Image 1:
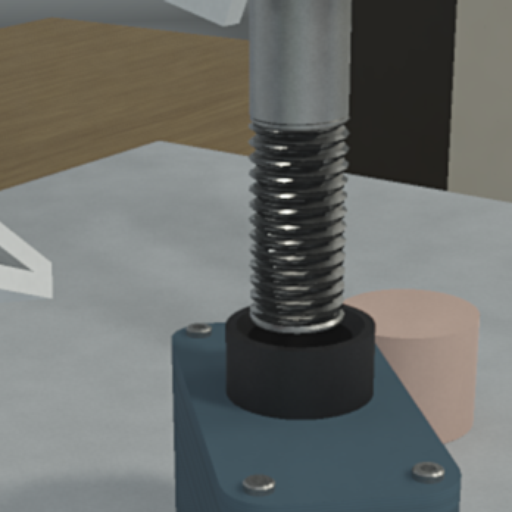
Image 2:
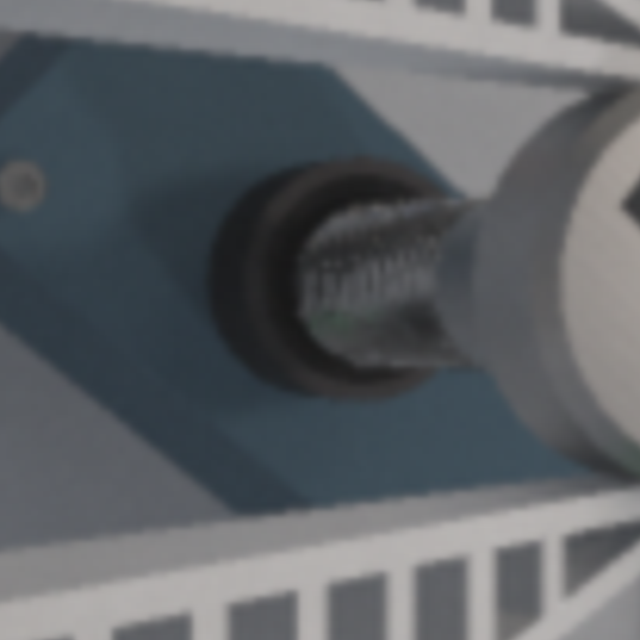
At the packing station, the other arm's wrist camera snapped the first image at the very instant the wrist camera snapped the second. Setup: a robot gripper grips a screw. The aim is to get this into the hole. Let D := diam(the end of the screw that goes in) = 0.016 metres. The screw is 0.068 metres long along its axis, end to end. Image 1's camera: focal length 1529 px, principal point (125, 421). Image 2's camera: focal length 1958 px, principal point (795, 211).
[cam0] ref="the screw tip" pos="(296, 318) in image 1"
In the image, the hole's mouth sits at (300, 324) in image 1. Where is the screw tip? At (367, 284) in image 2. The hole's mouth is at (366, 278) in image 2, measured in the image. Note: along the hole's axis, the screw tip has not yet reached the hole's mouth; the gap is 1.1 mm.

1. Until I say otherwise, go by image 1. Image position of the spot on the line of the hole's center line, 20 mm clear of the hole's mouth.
(301, 208)
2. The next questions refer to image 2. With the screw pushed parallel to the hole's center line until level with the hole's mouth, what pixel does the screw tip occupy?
(363, 284)
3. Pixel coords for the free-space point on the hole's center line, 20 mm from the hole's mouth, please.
(448, 277)
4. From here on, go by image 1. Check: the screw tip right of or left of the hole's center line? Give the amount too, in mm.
Left, 0.6 mm
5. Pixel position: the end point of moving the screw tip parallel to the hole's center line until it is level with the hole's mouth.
(296, 324)
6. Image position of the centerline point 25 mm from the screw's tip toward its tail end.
(298, 171)
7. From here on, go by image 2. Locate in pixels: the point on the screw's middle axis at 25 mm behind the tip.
(473, 283)
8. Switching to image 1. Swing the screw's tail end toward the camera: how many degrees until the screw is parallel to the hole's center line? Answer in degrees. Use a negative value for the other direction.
0.0
